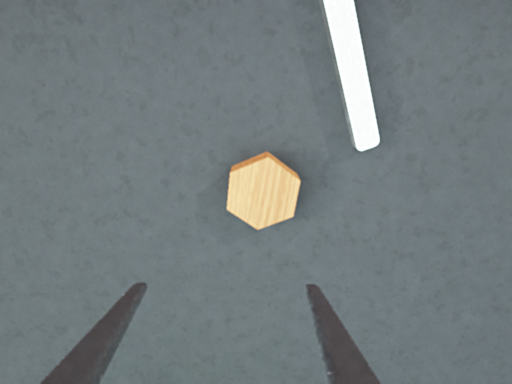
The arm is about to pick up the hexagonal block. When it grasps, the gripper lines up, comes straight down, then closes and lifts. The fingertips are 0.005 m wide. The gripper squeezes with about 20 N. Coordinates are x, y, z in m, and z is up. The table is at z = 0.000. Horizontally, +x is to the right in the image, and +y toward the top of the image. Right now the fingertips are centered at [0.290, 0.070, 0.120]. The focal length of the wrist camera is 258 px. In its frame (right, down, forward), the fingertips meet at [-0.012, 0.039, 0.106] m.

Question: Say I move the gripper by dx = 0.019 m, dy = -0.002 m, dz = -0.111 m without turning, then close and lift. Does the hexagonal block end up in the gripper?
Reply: Yes.
